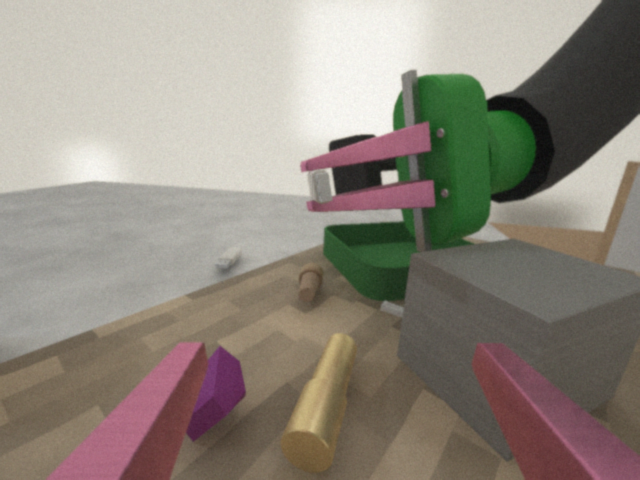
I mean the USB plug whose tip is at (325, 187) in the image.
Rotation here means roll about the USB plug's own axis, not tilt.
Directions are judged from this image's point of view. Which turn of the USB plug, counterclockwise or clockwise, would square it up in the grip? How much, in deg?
0°
